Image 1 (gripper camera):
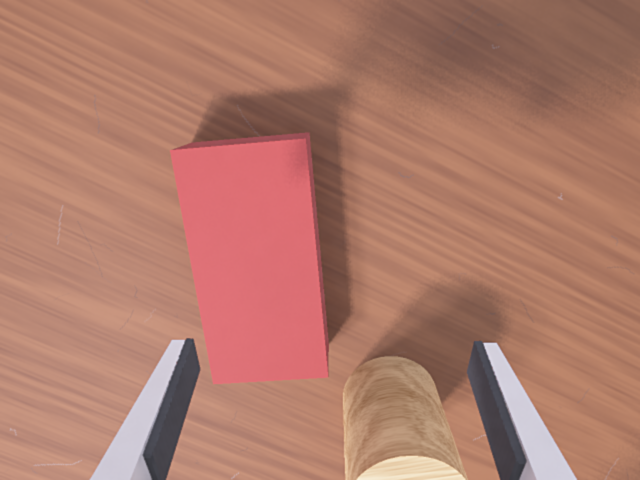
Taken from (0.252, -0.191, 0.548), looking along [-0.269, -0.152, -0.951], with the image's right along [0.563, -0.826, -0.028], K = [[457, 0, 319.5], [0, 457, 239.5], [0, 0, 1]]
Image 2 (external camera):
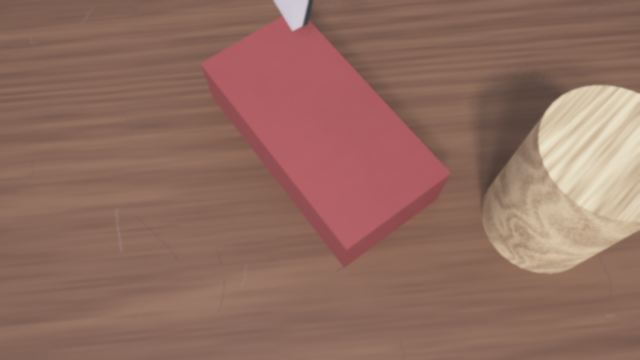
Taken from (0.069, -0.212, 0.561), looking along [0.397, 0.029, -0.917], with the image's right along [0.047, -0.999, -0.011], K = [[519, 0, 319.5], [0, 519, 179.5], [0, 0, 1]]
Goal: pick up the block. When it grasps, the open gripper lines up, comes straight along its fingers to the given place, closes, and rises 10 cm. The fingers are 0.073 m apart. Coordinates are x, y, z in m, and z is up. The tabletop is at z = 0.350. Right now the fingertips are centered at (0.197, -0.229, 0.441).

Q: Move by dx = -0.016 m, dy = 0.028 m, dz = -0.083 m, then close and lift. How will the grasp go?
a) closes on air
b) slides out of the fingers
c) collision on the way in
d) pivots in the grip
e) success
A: e

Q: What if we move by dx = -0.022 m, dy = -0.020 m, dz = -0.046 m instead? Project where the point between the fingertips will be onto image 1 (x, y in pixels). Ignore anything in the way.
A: (343, 355)

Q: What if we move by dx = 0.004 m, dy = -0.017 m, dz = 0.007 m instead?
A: (397, 390)
